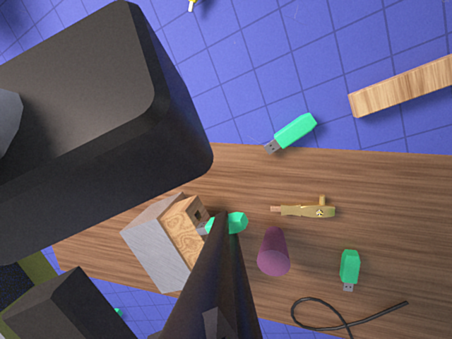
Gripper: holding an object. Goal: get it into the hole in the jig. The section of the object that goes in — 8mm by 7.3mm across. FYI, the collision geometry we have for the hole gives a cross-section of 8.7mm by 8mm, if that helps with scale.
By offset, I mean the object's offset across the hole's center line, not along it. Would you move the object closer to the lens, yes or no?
No

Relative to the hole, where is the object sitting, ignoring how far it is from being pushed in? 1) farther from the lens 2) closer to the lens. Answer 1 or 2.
2

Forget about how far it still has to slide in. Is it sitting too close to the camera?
Yes

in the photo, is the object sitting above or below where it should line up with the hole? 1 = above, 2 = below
2

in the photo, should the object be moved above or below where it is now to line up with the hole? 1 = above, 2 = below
1

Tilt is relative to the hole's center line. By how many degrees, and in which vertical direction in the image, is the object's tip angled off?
4.5° up

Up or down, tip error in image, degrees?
Up 4.5°

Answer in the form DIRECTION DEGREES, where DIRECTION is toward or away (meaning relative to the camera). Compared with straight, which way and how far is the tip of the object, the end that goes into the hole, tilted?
away 8.1

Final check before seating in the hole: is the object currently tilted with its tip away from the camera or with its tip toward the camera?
It is tilted with its tip 8.1° away from the camera.

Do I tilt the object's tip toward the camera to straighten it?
Yes.
